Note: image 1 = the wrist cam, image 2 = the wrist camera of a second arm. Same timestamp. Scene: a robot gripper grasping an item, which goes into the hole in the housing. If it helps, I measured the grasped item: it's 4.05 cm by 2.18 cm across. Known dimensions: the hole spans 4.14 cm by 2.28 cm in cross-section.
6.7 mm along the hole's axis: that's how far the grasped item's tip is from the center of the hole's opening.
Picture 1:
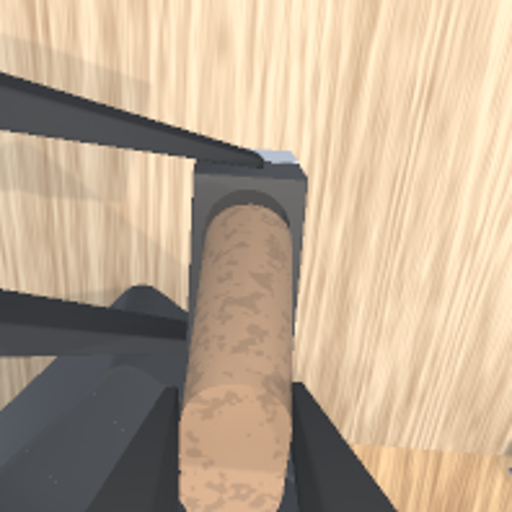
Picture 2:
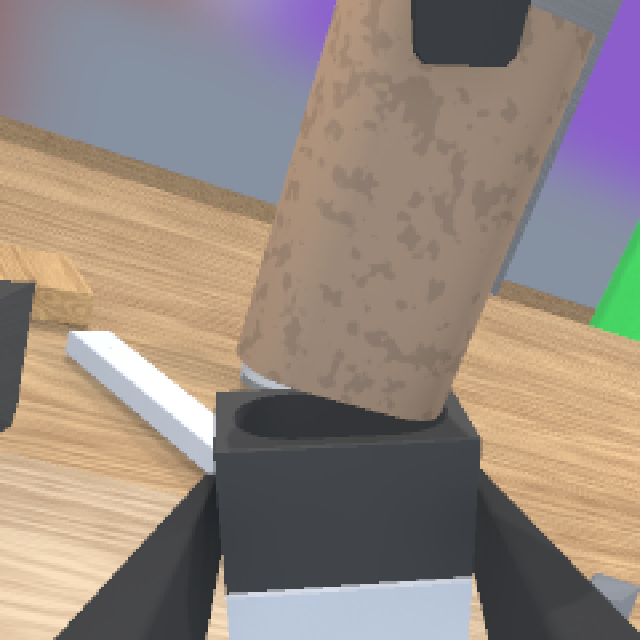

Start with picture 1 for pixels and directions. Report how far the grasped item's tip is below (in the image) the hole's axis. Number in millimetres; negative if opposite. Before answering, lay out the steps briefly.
Tip at (245, 275), hole at (244, 269)
Gap along the axis ≈ 6.7 mm
Pushed straight in, it lands at (245, 269)
Its miss has a component of 0.0 px down in the image
Scale that way ≈ 3.73 px/mm
Offset = 0.0 / 3.73 = 0.0 mm
=> 0.0
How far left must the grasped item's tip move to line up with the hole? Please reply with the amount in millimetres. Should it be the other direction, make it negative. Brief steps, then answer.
Tip at (245, 275), hole at (244, 269)
Gap along the axis ≈ 6.7 mm
Pushed straight in, it lands at (245, 269)
Its miss has a component of 0.3 px right
Scale that way ≈ 3.76 px/mm
Offset = 0.3 / 3.76 = 0.1 mm
=> 0.1
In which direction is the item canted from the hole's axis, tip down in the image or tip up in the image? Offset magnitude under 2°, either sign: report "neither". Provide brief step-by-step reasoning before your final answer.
Tip at (245, 275)
50 mm back along its center line: (236, 402)
If it were straight, that would be at (252, 336)
The difference has a component of 70.9 px down in the image
At about 4.46 px/mm, that's 70.9 / 4.46 = 15.9 mm
Its rear end leans asin(15.9 / 50) = 19° that way, so its tip points up in the image
=> up
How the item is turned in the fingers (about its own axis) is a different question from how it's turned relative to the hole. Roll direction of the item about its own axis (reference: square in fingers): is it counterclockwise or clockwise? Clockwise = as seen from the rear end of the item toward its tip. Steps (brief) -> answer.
Across its tip, its midline runs from (203, 272) to (287, 278)
Square in the fingers, that would run from (203, 275) to (288, 275)
So it's rolled about 5° clockwise
=> clockwise
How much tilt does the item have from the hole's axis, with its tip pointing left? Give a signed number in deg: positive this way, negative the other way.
-4
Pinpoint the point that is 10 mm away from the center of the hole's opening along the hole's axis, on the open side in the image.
(245, 278)
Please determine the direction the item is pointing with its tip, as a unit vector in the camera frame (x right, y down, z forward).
[0.04, -0.68, 0.74]
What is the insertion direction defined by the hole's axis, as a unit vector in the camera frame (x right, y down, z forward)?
[-0.02, -0.41, 0.91]
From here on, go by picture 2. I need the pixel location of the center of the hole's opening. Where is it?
(341, 413)
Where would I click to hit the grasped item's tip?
(340, 379)
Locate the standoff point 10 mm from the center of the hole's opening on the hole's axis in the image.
(340, 363)
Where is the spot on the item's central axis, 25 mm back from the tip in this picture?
(385, 253)
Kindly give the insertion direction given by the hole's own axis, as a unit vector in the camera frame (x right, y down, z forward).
[0.00, 0.88, 0.47]
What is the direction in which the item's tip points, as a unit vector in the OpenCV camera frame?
[-0.33, 0.83, 0.44]
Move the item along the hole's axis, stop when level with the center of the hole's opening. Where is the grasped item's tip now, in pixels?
(341, 412)
